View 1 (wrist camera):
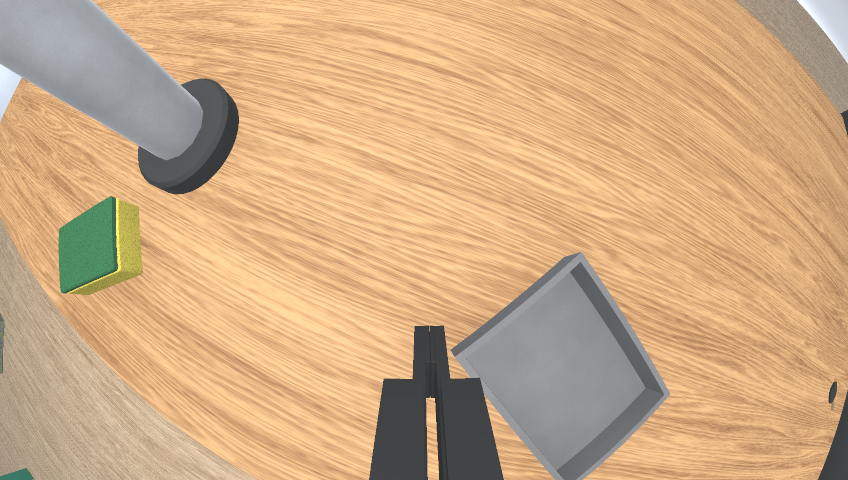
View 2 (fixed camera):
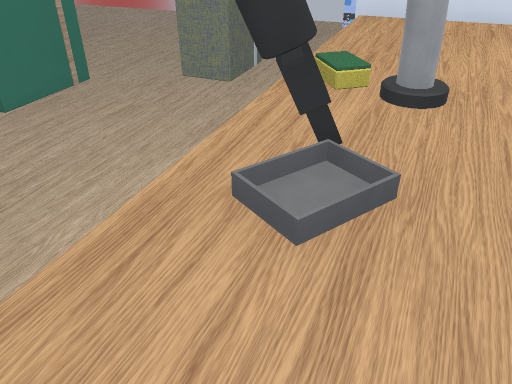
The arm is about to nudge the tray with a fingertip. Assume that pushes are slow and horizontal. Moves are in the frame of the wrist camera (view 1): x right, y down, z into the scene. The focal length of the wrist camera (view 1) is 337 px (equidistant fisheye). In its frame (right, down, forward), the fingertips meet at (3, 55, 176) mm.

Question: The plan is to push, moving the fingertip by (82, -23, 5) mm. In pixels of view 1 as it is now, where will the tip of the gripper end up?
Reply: (571, 295)

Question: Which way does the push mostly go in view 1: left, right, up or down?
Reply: right

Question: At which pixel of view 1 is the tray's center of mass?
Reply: (568, 376)

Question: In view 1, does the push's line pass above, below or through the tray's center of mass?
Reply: Above it

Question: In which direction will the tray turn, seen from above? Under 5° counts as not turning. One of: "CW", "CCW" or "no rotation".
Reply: CW

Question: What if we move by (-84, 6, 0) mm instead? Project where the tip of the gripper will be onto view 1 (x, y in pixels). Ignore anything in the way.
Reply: (282, 346)

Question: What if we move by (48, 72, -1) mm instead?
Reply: (507, 448)
